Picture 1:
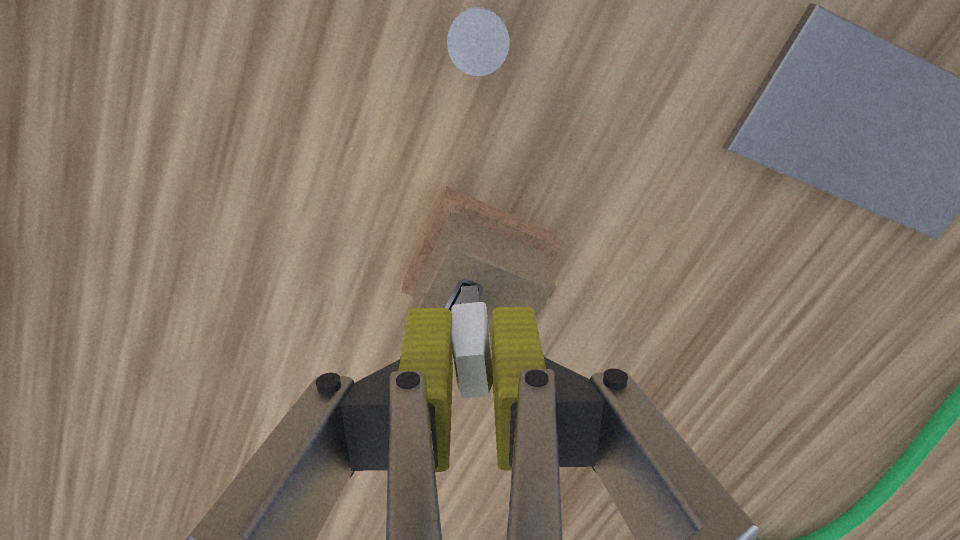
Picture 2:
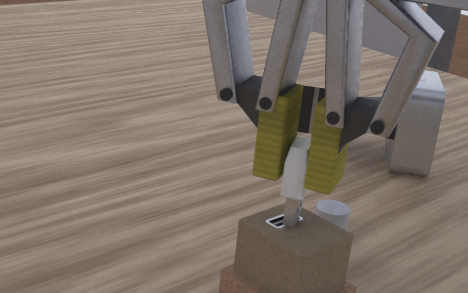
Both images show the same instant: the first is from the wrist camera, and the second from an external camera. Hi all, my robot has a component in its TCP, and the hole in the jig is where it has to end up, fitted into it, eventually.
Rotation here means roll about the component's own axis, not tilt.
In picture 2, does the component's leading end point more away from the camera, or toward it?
Away

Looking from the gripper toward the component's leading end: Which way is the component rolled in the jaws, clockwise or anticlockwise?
Anticlockwise

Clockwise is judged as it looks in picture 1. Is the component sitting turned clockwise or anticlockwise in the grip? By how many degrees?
Anticlockwise, 5.7°

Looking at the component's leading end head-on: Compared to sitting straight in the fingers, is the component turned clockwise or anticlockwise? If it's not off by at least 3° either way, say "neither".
Clockwise
